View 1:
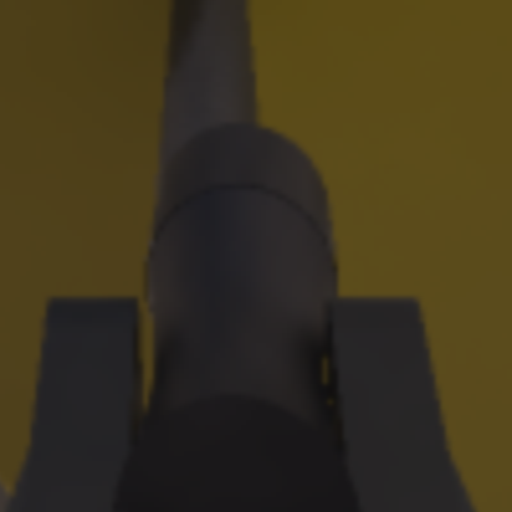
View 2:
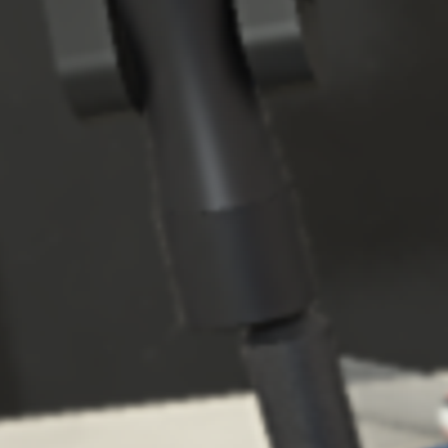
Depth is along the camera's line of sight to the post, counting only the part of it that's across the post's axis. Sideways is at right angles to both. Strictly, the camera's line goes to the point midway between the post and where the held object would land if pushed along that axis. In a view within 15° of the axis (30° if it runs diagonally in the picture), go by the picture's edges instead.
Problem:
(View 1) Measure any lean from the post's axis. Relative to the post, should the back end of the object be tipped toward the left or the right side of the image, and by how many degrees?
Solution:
Toward the right side, 2 degrees
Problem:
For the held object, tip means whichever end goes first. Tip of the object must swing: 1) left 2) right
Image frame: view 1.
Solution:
1
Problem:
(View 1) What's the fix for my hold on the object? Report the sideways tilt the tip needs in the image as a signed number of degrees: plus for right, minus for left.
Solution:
-2°
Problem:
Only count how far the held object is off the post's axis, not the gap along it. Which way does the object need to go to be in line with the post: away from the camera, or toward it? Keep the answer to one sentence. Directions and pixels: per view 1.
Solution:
It needs to go away from the camera.
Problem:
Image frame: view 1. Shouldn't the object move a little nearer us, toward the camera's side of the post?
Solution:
No
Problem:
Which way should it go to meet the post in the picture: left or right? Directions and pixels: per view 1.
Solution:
Left
